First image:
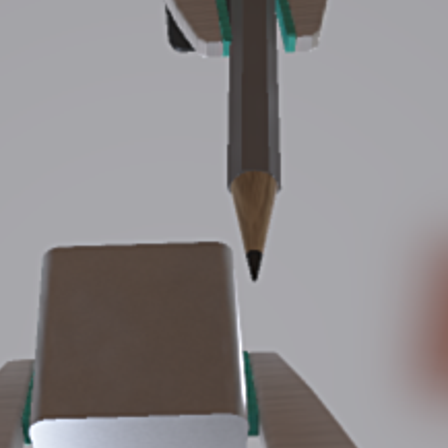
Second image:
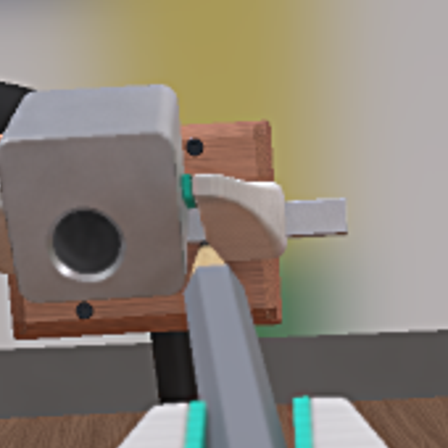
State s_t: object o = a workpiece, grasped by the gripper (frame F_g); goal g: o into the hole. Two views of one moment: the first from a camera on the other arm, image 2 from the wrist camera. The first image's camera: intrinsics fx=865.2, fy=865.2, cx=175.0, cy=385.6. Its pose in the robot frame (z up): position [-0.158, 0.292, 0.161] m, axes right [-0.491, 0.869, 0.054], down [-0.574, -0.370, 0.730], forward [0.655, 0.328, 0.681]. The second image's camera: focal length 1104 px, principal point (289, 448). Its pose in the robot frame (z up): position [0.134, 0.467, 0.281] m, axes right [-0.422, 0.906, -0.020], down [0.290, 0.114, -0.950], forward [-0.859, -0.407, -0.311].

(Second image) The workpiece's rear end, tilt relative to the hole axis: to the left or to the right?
right
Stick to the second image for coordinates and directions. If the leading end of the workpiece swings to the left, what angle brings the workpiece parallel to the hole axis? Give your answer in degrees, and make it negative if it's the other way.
-4
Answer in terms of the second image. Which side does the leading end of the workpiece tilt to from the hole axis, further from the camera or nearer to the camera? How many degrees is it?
1° further
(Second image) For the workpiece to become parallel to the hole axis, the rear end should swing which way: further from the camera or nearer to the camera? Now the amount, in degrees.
1° further
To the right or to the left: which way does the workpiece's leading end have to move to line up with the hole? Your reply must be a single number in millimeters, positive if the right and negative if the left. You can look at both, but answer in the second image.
-22.1
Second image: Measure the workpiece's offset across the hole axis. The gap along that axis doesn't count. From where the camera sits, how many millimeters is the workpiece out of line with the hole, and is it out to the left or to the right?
22.1 mm, to the right
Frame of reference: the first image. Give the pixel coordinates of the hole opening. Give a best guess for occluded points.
(129, 287)
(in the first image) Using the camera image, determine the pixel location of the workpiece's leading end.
(254, 279)
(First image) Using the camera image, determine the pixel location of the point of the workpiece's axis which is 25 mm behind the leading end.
(253, 181)
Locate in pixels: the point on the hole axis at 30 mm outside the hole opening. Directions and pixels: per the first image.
(129, 171)
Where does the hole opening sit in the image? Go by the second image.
(86, 245)
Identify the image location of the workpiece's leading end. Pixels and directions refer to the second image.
(203, 242)
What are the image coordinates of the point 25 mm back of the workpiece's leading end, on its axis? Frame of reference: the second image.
(214, 294)
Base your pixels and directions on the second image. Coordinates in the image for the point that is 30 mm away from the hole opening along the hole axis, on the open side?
(70, 310)
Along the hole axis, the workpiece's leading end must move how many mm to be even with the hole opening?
0.2 mm
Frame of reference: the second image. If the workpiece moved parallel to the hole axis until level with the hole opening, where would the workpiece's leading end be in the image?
(203, 242)
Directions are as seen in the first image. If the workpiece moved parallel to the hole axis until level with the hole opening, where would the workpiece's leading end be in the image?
(254, 280)
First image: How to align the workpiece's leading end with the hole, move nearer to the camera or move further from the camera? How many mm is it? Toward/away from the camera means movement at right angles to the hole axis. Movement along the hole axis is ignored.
0.2 mm further
